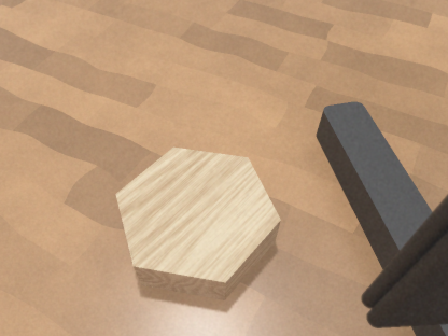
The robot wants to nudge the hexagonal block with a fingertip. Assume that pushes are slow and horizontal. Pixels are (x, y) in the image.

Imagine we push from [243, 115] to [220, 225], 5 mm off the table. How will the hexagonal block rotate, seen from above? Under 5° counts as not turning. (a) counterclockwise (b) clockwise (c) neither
b
